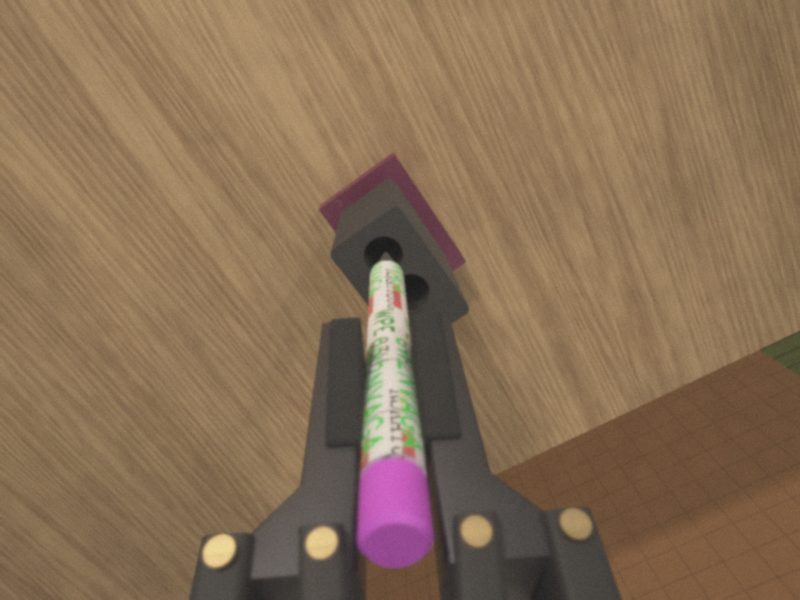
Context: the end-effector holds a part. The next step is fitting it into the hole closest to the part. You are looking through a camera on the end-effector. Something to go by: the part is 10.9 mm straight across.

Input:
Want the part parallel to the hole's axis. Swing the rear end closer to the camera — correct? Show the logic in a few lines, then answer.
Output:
If it were straight, the part would be seen about 17° from end-on
It's seen about 19° from end-on
Its rear end leans 19 - 17 = 2° farther from the camera, so its leading end points closer to the camera
Final answer: Yes
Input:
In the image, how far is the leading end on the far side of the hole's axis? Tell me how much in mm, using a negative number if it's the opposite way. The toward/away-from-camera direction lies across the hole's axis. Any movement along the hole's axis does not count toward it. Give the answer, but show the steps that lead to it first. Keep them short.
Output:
Leading end at (385, 253), hole at (383, 255)
Gap along the axis ≈ 3.0 mm
Pushed straight in, it lands at (385, 250)
Its miss has a component of 4.8 px closer to the camera
Scale that way ≈ 2.53 px/mm
Offset = 4.8 / 2.53 = 1.9 mm
Final answer: -1.9
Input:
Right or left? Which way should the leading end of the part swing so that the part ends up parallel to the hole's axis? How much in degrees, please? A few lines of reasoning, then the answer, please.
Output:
Leading end at (385, 253)
50 mm back along its center line: (387, 309)
If it were straight, that would be at (390, 303)
The difference has a component of 3.0 px left
At about 3.53 px/mm, that's 3.0 / 3.53 = 0.8 mm
Its rear end leans asin(0.8 / 50) = 1° that way, so its leading end points right
Final answer: Left, 1°
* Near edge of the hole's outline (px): (382, 236)
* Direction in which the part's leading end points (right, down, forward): [-0.04, -0.41, 0.91]
